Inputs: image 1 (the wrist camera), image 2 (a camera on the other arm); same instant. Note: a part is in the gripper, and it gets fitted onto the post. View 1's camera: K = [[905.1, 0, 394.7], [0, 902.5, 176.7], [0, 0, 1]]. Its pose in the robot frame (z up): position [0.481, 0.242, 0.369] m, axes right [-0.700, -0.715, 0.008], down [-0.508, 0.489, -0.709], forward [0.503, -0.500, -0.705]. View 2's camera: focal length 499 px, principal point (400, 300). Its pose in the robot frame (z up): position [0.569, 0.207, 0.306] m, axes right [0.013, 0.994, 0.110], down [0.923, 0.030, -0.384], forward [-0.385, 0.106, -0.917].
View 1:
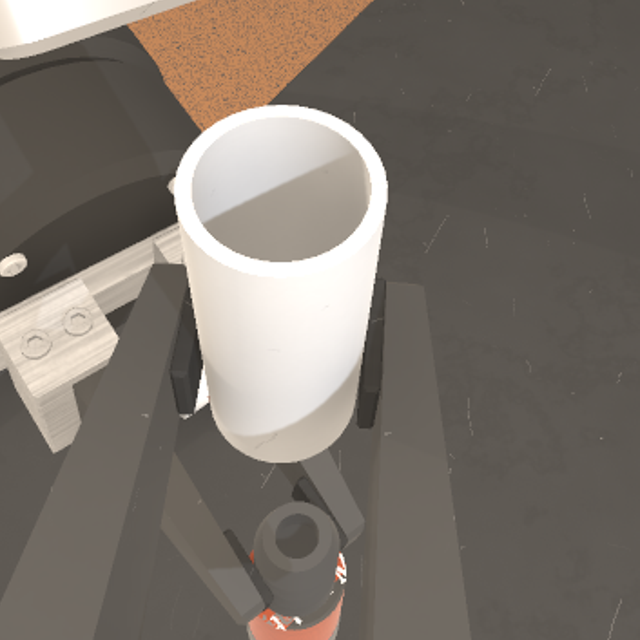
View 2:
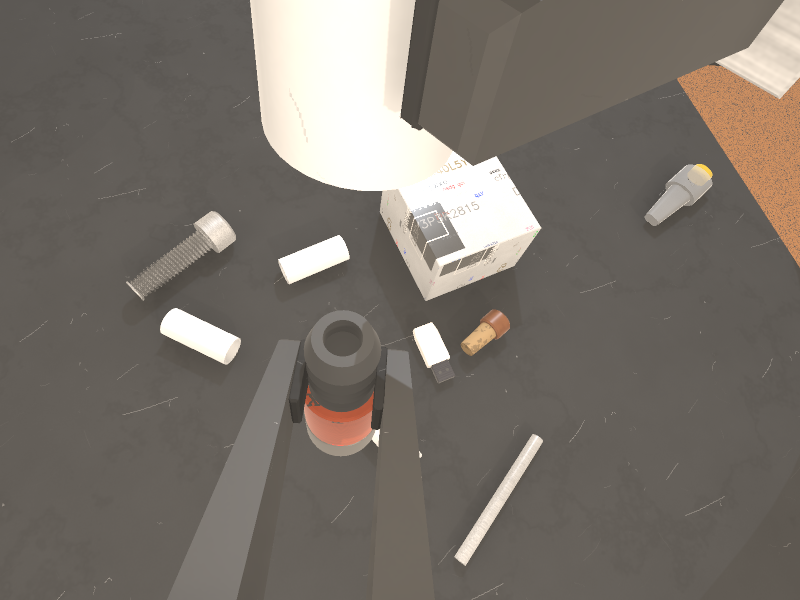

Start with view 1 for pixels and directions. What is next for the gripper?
Tilt the part's back end 4° farther from the camera, pivoting on its leading end. Move the part 2.5 mm right and 0.6 mm closer to the camera. Then guide it straight on.
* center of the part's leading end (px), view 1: (283, 392)
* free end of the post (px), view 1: (297, 535)
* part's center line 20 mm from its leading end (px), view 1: (283, 319)
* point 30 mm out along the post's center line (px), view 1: (300, 465)
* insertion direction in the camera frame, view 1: [-0.10, 0.64, 0.76]
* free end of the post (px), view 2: (342, 337)
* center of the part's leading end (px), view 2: (361, 123)
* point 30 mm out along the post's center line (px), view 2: (344, 241)
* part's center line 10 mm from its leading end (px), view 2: (371, 17)
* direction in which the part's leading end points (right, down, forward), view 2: [-0.15, 0.54, 0.83]
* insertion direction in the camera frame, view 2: [-0.10, 0.50, 0.86]
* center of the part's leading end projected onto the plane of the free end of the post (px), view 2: (350, 348)
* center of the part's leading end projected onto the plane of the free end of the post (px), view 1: (282, 532)
